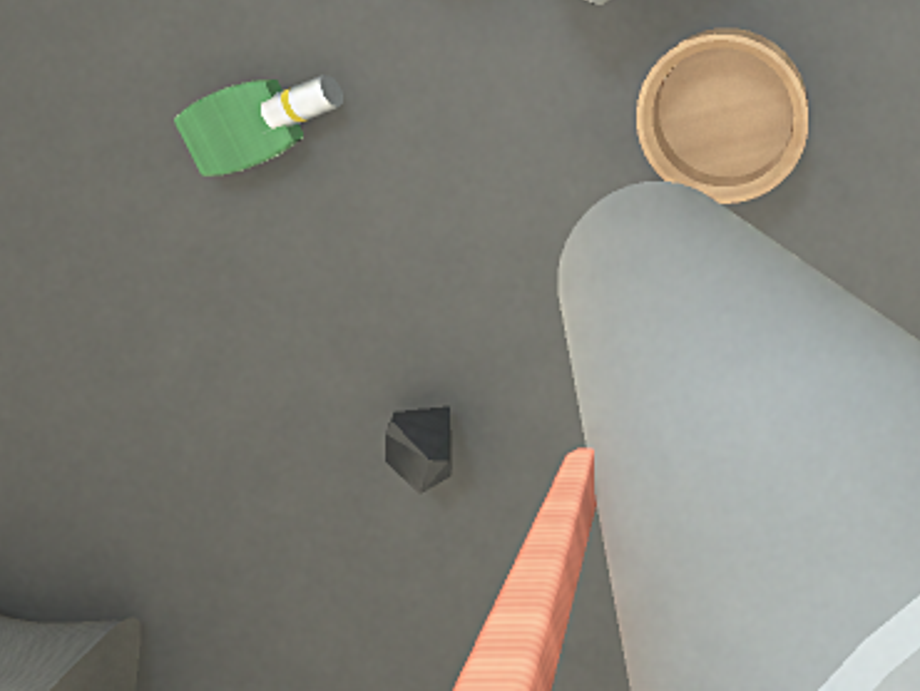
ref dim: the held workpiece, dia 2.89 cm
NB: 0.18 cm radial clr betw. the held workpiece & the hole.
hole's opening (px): (722, 120)
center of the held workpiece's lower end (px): (655, 275)
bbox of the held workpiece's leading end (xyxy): [558, 181, 746, 370]
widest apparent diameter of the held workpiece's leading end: 195 px
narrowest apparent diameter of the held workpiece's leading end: 182 px
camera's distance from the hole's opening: 19.2 cm
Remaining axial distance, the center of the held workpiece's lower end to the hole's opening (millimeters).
Unclear when looking along the axis: probably 61 to 82 mm. A look from the side would help.
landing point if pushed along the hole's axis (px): (704, 164)
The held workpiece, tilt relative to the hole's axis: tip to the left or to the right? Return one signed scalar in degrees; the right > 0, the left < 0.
-19
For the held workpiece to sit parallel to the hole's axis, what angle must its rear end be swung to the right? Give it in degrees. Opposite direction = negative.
-19
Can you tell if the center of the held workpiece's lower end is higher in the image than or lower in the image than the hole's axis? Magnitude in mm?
10.3 mm lower
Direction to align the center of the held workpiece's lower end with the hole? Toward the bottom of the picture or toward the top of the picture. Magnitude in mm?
10.3 mm up
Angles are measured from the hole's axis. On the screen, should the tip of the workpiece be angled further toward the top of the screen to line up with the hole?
Yes
